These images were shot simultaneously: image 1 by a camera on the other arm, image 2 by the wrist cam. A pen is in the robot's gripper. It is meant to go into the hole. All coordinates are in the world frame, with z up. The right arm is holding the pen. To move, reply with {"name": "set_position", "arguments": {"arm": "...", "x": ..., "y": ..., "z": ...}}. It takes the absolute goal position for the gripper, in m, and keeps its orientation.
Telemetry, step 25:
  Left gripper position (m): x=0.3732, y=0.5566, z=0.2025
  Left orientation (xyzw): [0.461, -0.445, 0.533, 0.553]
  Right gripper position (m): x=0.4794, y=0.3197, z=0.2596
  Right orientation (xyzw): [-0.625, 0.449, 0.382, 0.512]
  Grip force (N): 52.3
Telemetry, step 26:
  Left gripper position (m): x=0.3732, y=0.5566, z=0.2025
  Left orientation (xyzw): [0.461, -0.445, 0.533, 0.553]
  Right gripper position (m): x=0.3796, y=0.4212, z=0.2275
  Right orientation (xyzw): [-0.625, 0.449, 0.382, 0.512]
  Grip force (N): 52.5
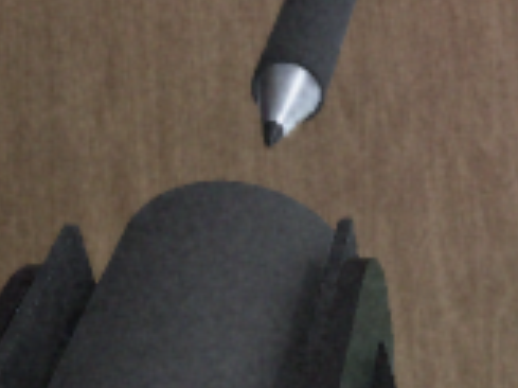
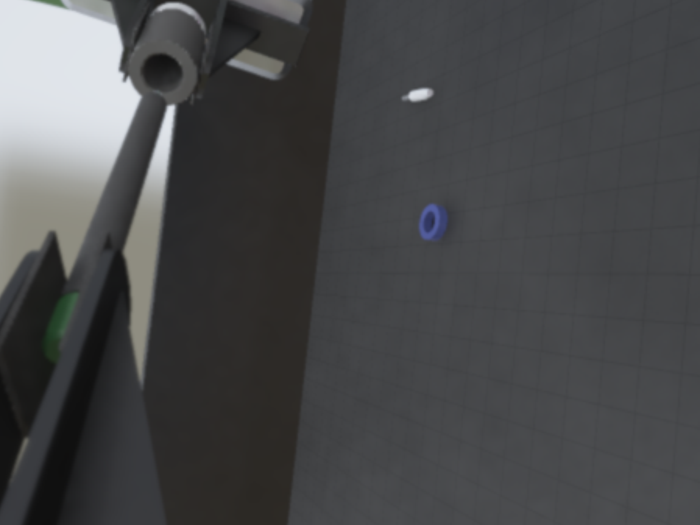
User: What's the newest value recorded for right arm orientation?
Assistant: [-0.625, 0.449, 0.382, 0.512]
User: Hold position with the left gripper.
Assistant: {"name": "set_position", "arguments": {"arm": "left", "x": 0.3732, "y": 0.5566, "z": 0.2025}}
